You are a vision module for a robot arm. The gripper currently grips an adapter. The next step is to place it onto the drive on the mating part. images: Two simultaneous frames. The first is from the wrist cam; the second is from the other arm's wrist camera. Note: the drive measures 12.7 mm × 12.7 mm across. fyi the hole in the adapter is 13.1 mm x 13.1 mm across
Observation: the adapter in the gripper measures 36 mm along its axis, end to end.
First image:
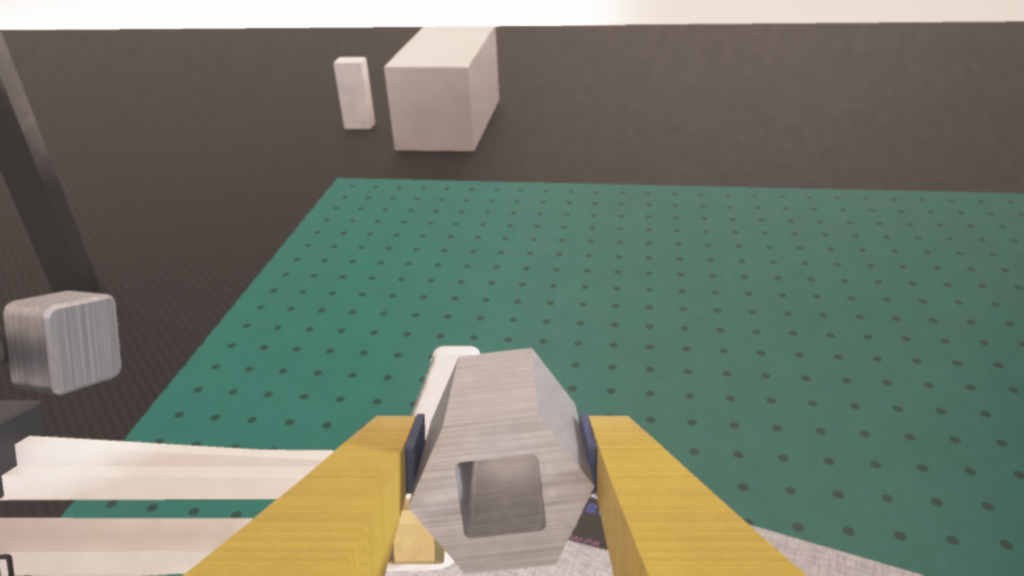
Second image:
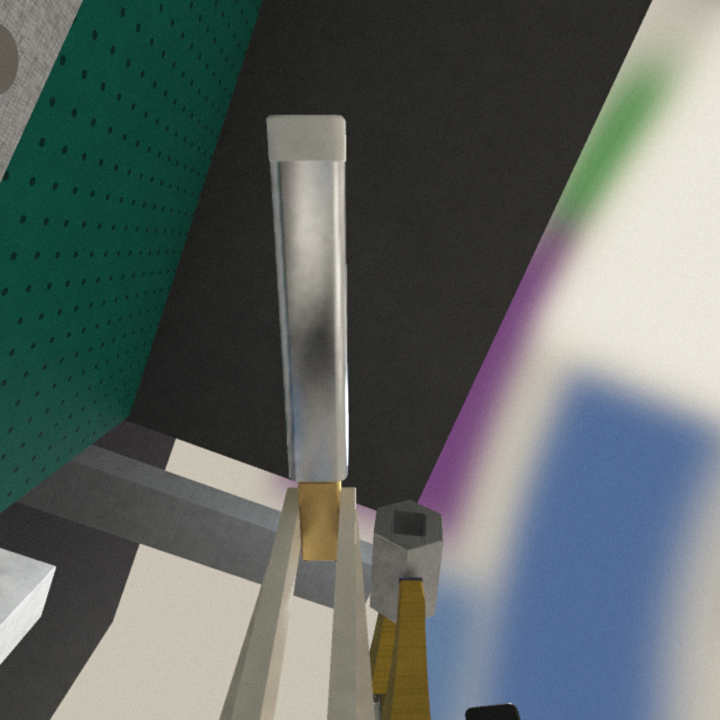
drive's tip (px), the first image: (414, 542)
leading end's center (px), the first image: (502, 411)
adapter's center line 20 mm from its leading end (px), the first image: (501, 453)
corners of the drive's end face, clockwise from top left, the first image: (389, 519), (437, 519), (438, 564), (390, 564)
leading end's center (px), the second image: (408, 523)
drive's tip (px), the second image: (322, 550)
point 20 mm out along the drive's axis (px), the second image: (324, 595)
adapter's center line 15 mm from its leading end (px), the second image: (406, 554)
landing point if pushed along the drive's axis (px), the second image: (409, 513)
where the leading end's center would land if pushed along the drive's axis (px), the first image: (503, 404)
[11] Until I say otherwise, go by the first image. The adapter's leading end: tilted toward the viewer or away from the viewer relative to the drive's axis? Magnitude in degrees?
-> 1.8 degrees toward
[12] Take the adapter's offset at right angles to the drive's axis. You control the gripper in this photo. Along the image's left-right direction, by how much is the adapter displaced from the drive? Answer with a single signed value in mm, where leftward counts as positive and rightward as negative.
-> -14 mm
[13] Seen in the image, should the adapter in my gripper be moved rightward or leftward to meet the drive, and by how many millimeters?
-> Leftward, 14 mm
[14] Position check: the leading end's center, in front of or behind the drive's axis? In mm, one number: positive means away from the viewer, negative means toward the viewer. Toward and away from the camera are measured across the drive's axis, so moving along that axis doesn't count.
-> -34
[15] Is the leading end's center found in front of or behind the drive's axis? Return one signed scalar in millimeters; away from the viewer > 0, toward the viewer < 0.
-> -34
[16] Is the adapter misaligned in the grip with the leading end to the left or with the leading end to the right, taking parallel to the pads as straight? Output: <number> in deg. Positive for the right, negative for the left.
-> -0.2
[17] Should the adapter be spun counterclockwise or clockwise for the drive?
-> Clockwise
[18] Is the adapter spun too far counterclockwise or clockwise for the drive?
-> Counterclockwise
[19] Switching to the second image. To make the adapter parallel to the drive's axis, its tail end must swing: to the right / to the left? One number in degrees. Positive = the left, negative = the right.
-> -1.8
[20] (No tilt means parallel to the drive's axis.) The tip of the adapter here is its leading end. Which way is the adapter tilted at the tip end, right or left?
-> Right
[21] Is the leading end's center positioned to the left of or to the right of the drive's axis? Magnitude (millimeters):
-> 31 mm right
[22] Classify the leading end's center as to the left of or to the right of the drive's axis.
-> right
